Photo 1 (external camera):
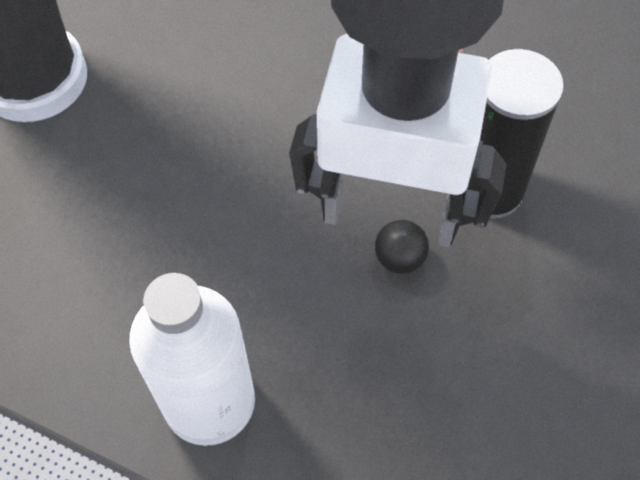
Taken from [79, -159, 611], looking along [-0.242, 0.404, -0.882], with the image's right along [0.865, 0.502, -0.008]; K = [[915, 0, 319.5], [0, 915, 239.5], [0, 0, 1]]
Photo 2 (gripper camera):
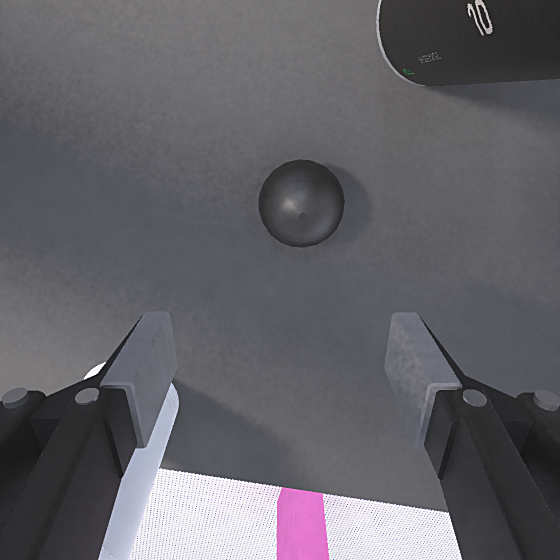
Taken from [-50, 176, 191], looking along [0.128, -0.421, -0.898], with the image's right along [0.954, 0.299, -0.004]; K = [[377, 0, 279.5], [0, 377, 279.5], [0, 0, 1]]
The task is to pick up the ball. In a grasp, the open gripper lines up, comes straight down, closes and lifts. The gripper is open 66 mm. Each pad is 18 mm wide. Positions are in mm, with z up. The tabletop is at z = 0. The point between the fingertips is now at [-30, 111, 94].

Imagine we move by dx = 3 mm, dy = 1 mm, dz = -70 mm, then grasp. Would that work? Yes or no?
No
